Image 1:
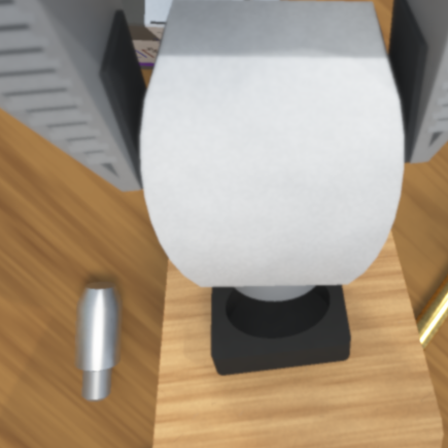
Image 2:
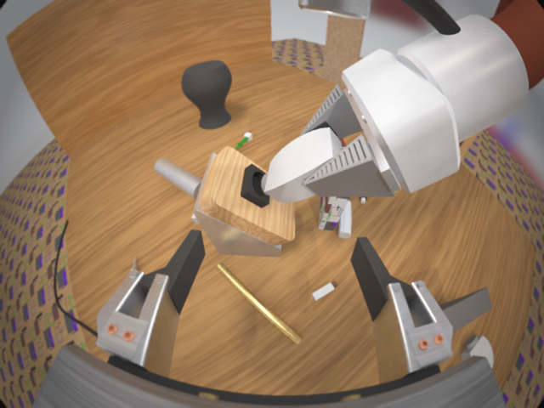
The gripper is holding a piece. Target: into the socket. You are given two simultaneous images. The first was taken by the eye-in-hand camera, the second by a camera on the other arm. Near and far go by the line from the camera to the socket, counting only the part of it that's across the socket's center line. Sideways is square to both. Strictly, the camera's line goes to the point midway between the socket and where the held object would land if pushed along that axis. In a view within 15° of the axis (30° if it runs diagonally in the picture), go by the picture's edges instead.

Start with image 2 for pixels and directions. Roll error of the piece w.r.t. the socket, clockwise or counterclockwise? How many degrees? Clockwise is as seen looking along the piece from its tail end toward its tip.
Clockwise, 4°

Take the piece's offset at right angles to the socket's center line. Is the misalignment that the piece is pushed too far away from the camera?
Yes

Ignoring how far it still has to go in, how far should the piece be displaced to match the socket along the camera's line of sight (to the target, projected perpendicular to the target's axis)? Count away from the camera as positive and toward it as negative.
-3.8 mm

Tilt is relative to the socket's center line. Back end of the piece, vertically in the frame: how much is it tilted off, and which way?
2°, down

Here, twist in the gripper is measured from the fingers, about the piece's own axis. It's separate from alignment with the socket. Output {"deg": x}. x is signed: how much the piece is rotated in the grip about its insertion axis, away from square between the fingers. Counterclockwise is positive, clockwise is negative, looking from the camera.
{"deg": -4}

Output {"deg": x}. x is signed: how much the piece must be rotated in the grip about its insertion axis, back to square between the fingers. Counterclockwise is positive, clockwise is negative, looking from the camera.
{"deg": 4}

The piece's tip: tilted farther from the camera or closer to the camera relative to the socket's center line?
Farther

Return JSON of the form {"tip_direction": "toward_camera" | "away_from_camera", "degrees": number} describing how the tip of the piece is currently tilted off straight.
{"tip_direction": "away_from_camera", "degrees": 3}
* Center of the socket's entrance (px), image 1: (278, 302)
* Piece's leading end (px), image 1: (275, 273)
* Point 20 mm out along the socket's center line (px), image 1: (272, 257)
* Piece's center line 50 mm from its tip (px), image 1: (274, 125)
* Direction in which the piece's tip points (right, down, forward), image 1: [-0.05, 0.70, 0.71]
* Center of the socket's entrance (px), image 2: (260, 183)
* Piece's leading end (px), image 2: (267, 184)
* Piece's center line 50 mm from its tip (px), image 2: (313, 160)
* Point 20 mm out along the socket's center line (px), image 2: (276, 173)
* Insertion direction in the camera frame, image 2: [-0.71, 0.37, 0.60]
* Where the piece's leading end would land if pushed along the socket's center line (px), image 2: (264, 186)
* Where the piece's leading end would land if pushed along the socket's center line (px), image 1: (275, 281)
